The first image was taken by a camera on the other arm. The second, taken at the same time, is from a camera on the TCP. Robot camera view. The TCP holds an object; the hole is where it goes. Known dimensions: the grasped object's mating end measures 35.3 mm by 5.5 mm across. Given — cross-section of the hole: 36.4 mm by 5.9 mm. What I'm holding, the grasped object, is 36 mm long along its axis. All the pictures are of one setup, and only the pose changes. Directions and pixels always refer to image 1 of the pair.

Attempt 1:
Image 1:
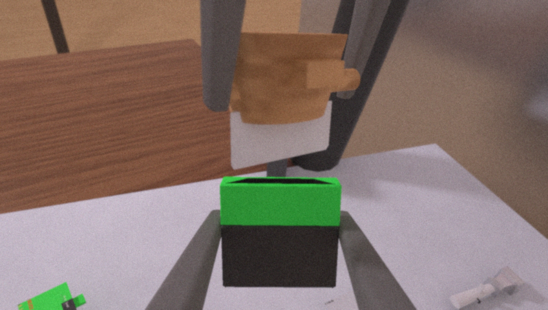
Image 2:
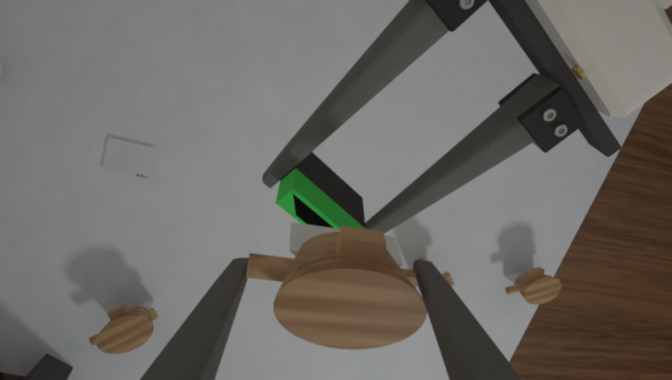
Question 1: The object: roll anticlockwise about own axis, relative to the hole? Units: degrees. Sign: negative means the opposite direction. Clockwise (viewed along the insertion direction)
+35

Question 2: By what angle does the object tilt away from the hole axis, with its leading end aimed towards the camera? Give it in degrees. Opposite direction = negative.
-5
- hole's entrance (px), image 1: (280, 180)
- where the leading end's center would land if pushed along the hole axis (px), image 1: (278, 189)

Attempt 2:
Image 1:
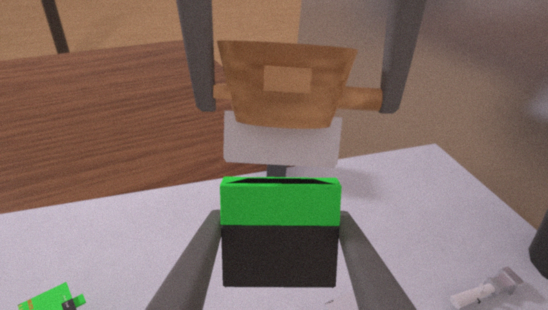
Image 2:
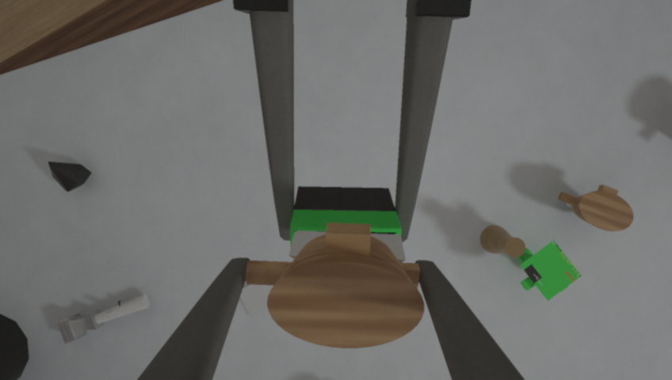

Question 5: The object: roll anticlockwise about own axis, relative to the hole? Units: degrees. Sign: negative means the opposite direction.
0

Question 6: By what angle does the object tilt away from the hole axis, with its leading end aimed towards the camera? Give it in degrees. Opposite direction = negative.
0
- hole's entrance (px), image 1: (280, 180)
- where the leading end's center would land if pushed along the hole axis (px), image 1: (280, 185)

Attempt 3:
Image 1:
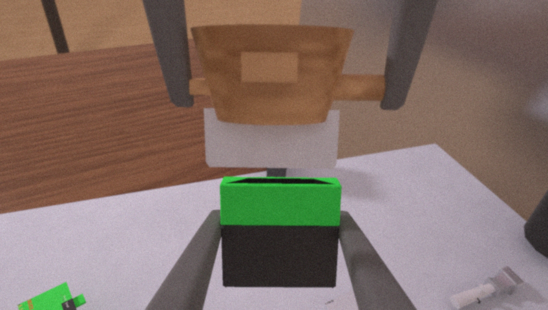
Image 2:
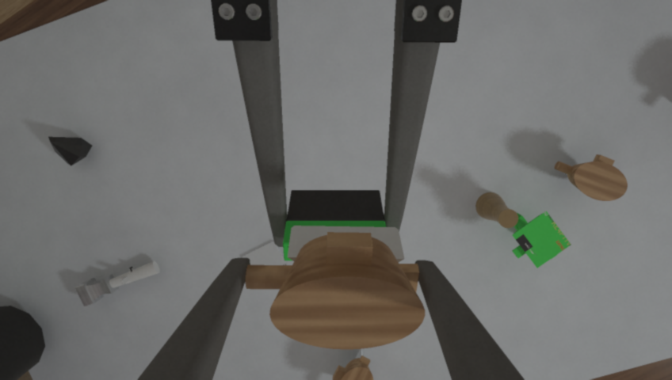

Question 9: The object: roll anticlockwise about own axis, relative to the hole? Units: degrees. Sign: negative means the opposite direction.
-1

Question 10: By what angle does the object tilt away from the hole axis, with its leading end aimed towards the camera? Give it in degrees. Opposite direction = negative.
0
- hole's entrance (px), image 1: (280, 180)
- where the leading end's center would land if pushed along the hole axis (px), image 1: (271, 200)
